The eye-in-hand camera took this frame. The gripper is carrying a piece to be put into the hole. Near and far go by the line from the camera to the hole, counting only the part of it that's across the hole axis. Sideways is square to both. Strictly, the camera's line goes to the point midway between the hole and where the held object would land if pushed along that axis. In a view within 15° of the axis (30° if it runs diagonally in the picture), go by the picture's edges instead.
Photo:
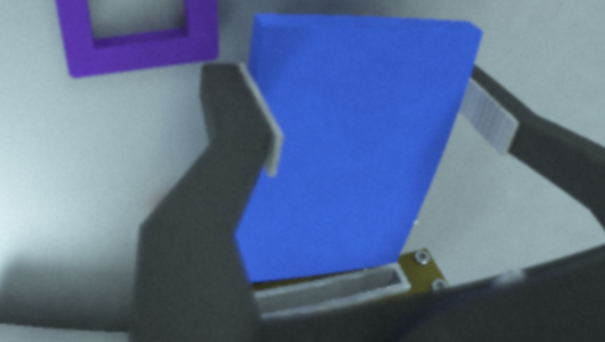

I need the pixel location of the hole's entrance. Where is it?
(318, 293)
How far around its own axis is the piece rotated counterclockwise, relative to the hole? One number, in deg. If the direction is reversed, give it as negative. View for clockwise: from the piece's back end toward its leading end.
0
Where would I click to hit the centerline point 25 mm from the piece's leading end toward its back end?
(331, 205)
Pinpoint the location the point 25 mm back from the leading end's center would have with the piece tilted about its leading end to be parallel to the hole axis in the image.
(321, 205)
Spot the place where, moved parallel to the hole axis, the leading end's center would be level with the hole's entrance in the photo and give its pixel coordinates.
(305, 294)
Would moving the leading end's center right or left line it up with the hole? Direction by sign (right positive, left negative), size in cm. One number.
+0.41
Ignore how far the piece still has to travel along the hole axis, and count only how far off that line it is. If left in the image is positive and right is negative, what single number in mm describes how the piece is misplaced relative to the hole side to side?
+4.1 mm
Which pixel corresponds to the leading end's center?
(310, 267)
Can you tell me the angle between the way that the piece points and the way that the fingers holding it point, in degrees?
90
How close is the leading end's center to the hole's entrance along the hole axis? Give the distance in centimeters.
1.27 cm
